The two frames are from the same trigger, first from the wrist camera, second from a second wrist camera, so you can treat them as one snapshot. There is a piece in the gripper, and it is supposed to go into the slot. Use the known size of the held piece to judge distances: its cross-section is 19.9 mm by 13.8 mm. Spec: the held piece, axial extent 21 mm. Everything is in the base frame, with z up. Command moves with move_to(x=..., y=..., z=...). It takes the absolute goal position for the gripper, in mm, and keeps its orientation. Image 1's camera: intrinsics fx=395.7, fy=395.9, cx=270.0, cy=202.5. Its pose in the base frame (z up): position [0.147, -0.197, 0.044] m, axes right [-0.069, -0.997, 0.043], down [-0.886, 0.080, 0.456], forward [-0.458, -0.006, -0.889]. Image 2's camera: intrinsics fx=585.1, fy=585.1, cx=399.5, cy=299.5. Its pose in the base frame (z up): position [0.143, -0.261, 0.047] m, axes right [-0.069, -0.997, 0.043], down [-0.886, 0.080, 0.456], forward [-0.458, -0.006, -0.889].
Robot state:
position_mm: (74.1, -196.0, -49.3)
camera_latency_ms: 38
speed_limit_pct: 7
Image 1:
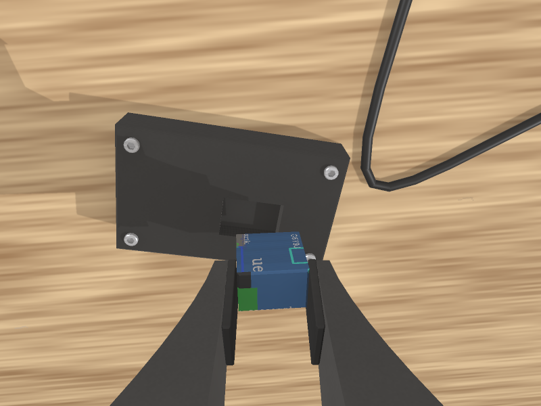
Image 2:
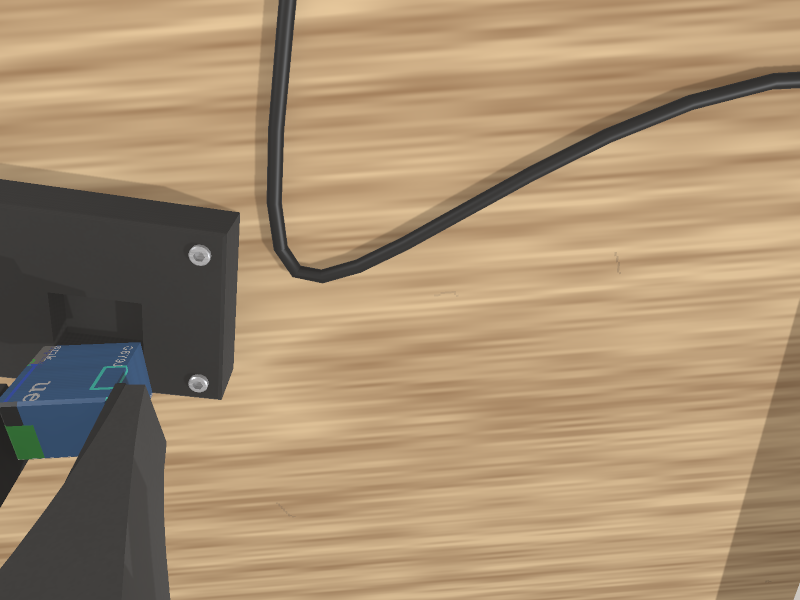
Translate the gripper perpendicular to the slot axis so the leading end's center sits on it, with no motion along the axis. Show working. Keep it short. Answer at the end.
Now at (74.1, -196.0, -49.3)
Move by (4.1, 5.1, 0.0)
x: 74.1 + 4.1 = 78.2
y: -196.0 + 5.1 = -190.9
z: -49.3 + 0.0 = -49.3
Final answer: move_to(x=78.2, y=-190.9, z=-49.3)
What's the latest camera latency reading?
38 ms
